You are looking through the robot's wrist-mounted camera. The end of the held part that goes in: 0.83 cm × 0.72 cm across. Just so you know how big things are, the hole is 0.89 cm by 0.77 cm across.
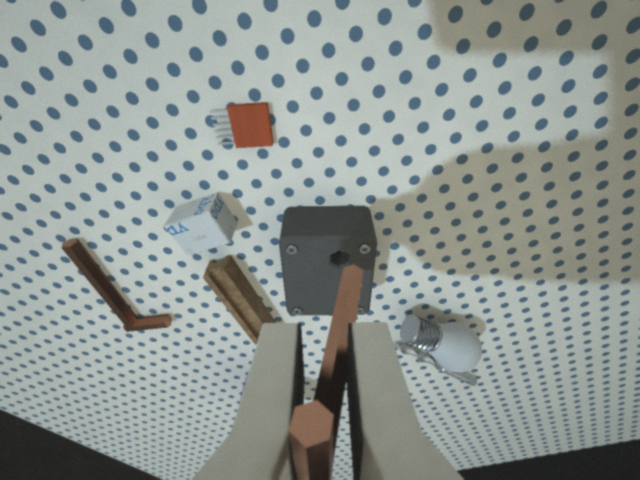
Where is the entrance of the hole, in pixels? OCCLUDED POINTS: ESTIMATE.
(339, 259)

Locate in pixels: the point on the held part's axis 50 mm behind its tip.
(327, 405)

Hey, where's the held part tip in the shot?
(353, 272)

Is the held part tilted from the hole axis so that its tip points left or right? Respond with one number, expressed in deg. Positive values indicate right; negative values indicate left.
+12

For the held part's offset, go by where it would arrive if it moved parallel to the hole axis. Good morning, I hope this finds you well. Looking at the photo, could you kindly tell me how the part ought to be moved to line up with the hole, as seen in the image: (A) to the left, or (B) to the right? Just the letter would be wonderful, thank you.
A

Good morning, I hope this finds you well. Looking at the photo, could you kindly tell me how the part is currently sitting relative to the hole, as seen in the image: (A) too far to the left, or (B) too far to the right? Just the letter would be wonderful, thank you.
B

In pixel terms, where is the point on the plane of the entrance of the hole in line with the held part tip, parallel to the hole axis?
(349, 240)

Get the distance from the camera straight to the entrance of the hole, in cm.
14.5 cm

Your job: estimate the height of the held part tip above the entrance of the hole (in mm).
19.2 mm

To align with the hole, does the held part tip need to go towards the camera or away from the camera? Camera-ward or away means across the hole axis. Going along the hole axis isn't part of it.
Away

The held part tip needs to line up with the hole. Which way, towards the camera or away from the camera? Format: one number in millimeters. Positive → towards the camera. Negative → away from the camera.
-10.4

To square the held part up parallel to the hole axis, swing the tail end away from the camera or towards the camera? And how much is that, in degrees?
Away, 2°

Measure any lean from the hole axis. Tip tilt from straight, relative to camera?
2° away from the camera.

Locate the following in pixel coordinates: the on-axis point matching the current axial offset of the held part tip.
(341, 292)
